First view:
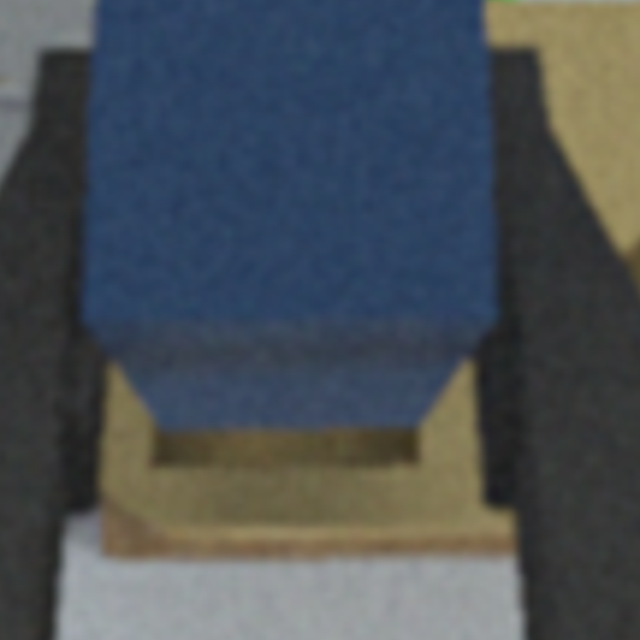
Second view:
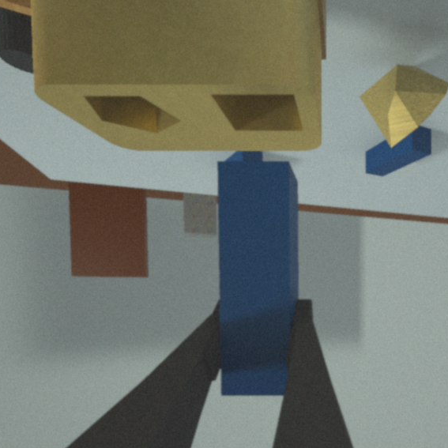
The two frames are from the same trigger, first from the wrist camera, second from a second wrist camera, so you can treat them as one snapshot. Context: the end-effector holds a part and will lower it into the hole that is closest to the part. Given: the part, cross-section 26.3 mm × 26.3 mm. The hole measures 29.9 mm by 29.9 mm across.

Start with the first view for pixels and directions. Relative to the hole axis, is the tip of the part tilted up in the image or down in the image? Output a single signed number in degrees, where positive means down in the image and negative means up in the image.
0
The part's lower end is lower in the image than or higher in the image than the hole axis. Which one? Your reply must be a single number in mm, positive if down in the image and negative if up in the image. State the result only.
-0.7
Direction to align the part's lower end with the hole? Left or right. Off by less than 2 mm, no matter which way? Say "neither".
neither
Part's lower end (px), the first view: (290, 296)
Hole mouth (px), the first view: (285, 329)
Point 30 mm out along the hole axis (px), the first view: (284, 293)
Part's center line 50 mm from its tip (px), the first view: (290, 212)
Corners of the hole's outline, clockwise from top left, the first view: (155, 197), (415, 195), (420, 466), (149, 469)
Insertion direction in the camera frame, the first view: [-0.04, 0.34, 0.94]
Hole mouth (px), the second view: (261, 114)
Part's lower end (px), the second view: (261, 172)
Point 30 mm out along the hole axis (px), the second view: (262, 190)
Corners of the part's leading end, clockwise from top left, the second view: (217, 161), (288, 161), (298, 181), (238, 181)
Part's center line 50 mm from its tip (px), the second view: (262, 296)
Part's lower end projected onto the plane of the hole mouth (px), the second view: (260, 115)
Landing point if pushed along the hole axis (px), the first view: (290, 323)
